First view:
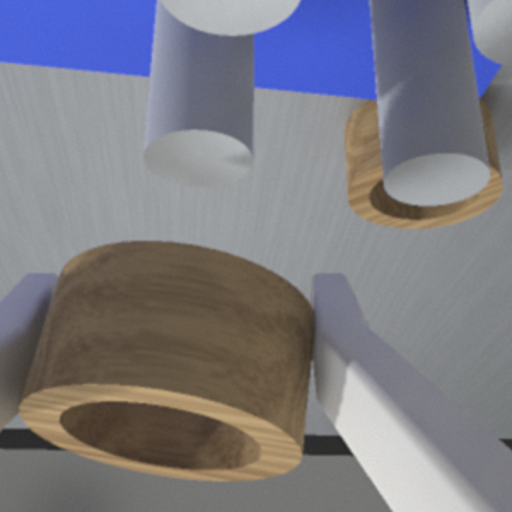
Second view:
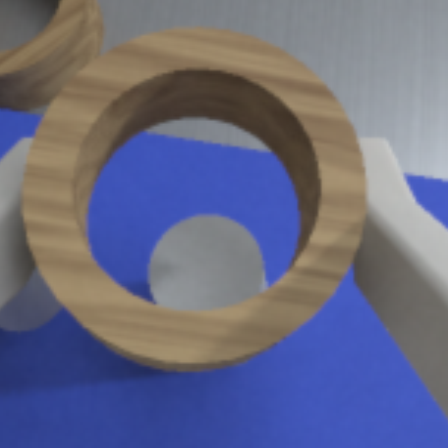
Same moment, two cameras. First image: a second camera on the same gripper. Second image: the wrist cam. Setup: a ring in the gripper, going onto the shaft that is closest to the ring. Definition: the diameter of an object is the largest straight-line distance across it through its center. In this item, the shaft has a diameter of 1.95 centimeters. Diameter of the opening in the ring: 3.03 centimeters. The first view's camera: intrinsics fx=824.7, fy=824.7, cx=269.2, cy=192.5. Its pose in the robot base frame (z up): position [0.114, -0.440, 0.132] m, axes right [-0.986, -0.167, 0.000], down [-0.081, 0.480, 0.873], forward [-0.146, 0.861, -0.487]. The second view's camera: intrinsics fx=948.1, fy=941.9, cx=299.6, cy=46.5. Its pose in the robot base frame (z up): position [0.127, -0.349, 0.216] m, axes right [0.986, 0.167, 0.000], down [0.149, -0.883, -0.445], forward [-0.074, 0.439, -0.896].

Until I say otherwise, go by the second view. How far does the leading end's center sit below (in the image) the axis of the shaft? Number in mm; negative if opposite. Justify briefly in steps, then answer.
Leading end at [194, 218], shaft at [206, 270]
Gap along the axis ≈ 27.3 mm
Pushed straight on, it lands at [210, 263]
Its miss has a component of 6.5 px up in the image
Scale that way ≈ 5.87 px/mm
Offset = 6.5 / 5.87 = 1.1 mm
=> -1.1

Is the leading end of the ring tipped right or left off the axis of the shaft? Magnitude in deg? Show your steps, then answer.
Leading end at [194, 218]
20 mm back along its center line: [198, 187]
If it were straight, that would be at [178, 173]
The difference has a component of 20.1 px right
At about 8.03 px/mm, that's 20.1 / 8.03 = 2.5 mm
Its tail end leans asin(2.5 / 20) = 7° that way, so its leading end points left
=> 7° left

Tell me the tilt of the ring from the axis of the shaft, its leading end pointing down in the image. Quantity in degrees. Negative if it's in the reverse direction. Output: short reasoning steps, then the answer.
Leading end at [194, 218]
20 mm back along its center line: [198, 187]
If it were straight, that would be at [178, 173]
The difference has a component of 12.9 px down in the image
At about 7.66 px/mm, that's 12.9 / 7.66 = 1.7 mm
Its tail end leans asin(1.7 / 20) = 5° that way, so its leading end points up in the image
=> -5

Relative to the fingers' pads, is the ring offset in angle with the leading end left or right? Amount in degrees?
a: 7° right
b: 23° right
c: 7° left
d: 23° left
c
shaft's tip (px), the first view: [198, 160]
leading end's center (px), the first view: [187, 306]
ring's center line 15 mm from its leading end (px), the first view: [169, 395]
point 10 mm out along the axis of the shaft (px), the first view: [196, 209]
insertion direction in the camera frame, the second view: [0.00, 0.45, 0.90]
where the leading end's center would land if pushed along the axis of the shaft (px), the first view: [194, 163]

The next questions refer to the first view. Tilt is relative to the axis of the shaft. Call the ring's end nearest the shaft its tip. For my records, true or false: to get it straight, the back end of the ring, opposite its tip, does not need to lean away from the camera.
False

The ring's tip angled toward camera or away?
away

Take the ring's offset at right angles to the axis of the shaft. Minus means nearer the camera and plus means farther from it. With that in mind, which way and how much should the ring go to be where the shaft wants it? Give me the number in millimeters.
-1.2 mm

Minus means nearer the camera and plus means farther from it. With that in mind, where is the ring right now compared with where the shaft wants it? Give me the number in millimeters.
+1.2 mm
